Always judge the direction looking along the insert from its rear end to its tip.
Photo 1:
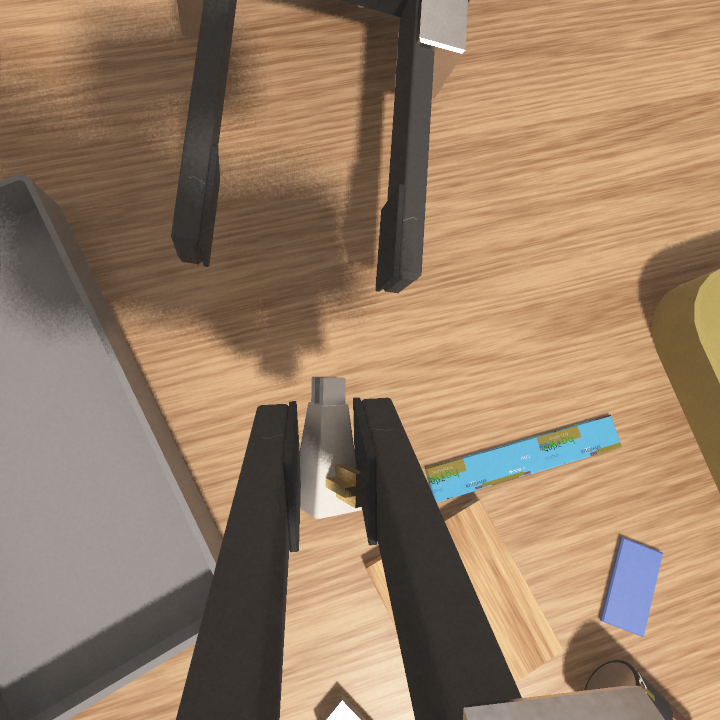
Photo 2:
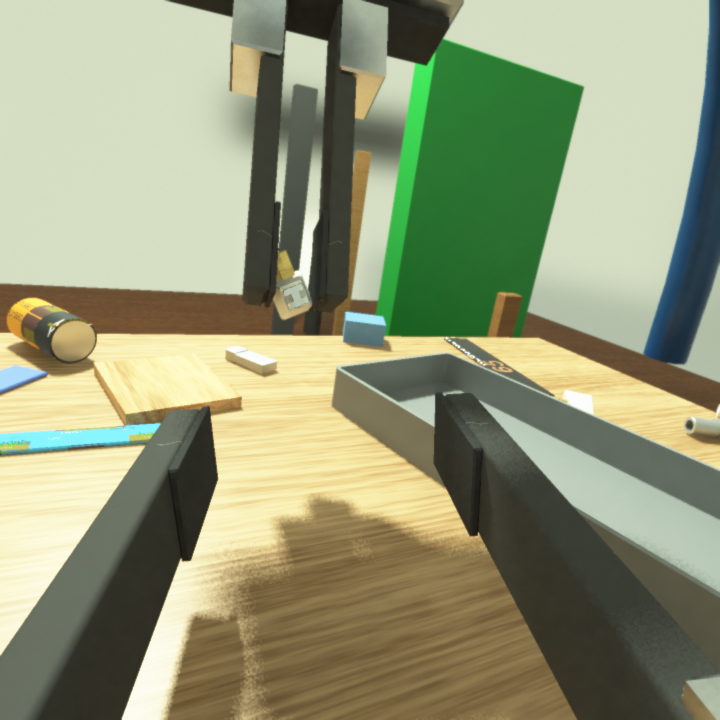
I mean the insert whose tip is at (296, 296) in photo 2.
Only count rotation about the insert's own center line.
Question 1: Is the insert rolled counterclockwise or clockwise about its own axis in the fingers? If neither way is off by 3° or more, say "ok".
clockwise
